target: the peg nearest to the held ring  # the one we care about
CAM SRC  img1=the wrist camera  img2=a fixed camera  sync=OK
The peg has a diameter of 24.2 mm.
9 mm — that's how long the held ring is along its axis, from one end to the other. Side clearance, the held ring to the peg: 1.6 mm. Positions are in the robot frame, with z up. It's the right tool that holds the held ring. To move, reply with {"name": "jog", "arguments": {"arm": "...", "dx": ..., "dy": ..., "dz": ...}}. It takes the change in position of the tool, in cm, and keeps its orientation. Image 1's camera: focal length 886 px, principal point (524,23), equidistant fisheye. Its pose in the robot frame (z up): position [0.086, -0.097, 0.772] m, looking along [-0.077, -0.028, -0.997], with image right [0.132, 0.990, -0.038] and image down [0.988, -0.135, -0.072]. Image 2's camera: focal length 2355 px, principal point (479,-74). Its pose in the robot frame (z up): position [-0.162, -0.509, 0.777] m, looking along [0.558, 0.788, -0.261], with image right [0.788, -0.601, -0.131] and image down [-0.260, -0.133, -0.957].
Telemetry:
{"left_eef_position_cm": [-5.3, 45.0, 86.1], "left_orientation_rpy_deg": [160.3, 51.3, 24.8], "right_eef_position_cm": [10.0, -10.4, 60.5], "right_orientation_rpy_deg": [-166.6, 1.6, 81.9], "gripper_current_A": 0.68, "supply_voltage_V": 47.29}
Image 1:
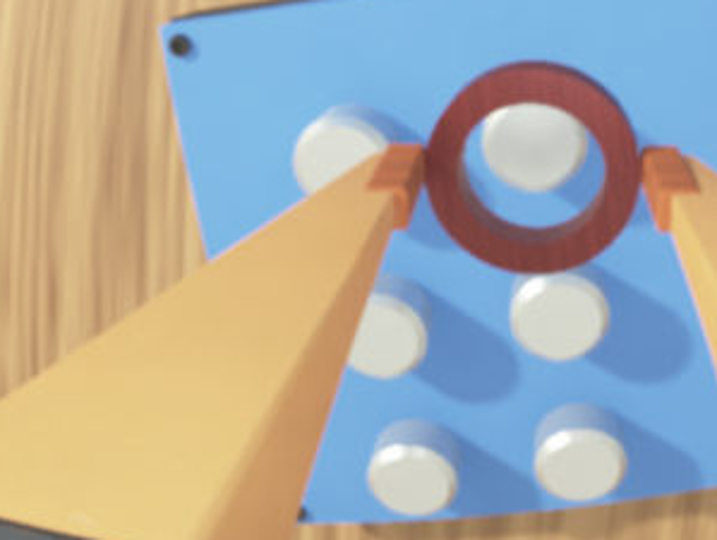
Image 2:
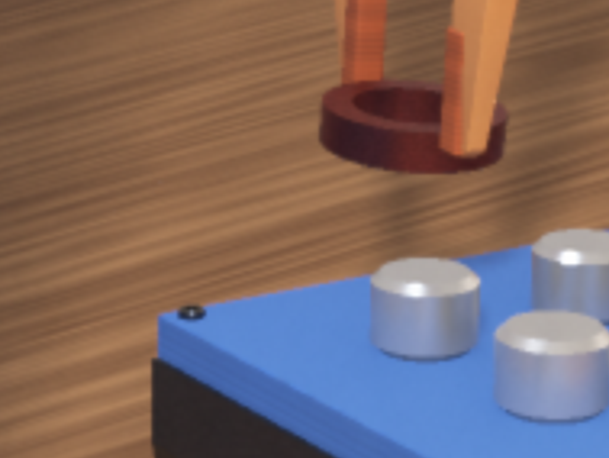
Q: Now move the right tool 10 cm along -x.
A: {"name": "jog", "arguments": {"arm": "right", "dx": -10.0, "dy": 0.0, "dz": 0.0}}
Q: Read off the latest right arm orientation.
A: [-166.6, 1.6, 81.9]
